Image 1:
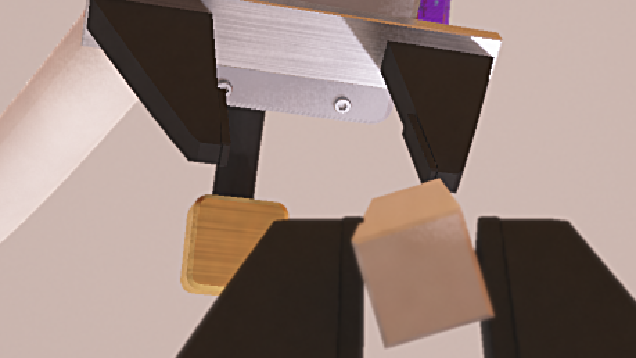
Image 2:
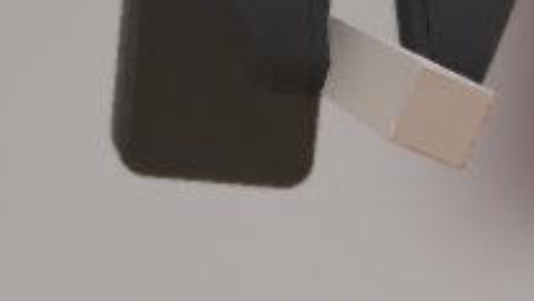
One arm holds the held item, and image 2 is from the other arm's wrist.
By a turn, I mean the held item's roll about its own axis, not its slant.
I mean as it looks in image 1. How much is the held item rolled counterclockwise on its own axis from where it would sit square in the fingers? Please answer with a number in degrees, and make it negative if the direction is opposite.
+17
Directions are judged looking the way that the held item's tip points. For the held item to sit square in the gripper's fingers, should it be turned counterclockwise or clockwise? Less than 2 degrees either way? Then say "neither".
Clockwise
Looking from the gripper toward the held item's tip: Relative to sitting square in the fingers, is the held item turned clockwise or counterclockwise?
Counterclockwise
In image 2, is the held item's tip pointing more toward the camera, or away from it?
Toward
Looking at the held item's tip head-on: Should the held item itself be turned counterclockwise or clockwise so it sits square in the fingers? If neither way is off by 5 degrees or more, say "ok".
Counterclockwise
